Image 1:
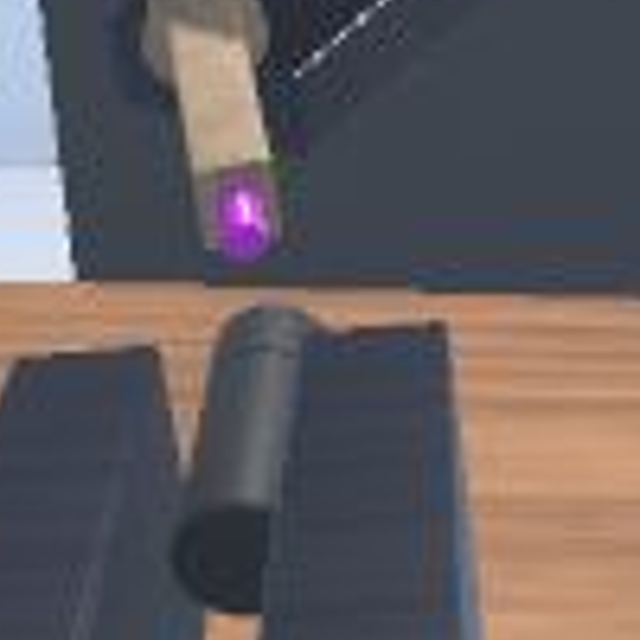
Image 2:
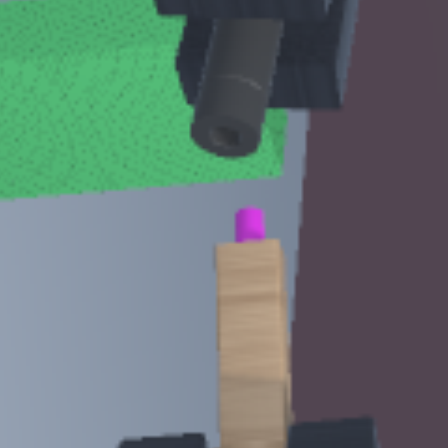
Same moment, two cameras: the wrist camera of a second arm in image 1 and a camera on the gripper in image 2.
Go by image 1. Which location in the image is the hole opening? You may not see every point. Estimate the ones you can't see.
(274, 356)
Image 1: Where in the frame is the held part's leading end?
(245, 242)
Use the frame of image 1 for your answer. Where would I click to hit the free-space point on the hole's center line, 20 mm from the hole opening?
(296, 223)
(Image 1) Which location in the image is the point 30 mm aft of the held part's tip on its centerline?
(205, 38)
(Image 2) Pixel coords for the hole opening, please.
(225, 137)
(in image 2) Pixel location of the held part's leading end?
(249, 213)
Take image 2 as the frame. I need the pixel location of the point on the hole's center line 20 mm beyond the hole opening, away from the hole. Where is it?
(196, 271)
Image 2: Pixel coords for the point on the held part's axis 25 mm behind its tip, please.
(256, 409)
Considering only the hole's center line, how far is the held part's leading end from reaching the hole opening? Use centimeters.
1.0 cm
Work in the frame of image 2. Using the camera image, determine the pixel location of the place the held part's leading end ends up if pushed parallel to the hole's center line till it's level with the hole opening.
(261, 150)
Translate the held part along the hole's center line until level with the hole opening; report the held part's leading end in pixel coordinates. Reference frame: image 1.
(231, 309)
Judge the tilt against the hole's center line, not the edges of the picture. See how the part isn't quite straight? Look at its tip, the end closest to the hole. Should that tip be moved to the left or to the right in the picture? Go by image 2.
Right
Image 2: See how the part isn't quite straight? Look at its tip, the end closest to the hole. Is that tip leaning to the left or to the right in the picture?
Left
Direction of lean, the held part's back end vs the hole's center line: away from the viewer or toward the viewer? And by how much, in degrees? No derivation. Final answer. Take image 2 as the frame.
Away, 8°
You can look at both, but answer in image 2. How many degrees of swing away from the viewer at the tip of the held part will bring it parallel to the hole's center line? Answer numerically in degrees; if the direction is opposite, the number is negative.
+8
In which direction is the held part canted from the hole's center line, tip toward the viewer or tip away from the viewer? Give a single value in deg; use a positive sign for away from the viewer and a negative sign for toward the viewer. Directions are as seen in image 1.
+6
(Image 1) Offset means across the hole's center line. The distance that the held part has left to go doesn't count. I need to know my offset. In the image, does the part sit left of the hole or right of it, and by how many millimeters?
Left of it, 4 mm
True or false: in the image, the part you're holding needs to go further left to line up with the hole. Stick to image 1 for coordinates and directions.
False
